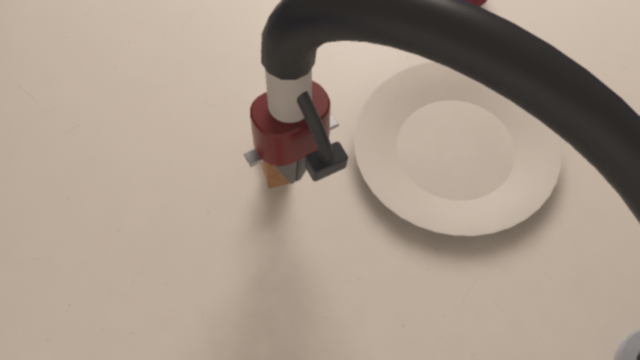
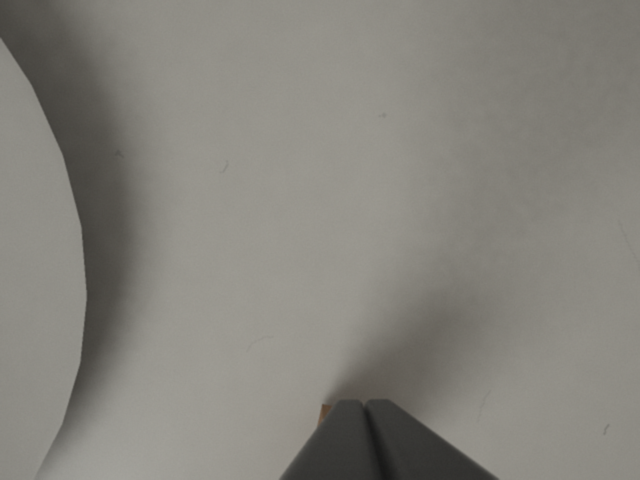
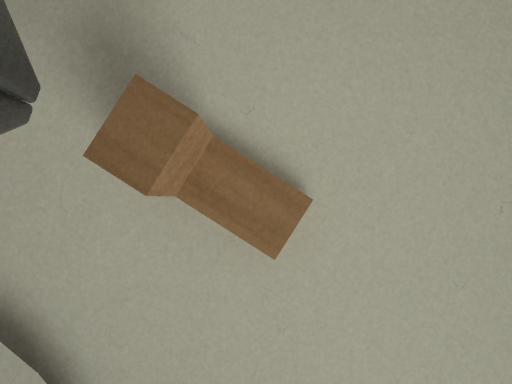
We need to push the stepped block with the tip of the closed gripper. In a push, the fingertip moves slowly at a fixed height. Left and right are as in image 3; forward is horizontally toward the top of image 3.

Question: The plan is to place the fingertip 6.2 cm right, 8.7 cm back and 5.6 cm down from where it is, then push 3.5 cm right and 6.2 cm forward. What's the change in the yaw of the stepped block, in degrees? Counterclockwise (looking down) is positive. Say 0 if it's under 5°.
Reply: 41
